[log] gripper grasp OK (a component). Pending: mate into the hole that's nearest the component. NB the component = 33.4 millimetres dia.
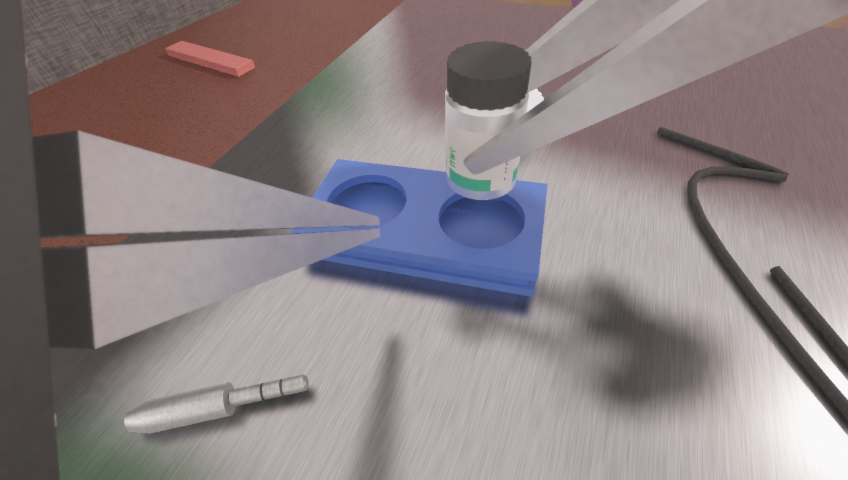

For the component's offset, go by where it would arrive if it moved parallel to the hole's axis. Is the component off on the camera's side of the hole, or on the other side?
the other side
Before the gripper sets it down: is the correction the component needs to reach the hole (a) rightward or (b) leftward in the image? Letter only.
a
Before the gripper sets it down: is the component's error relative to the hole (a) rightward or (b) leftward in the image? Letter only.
b
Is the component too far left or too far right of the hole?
left
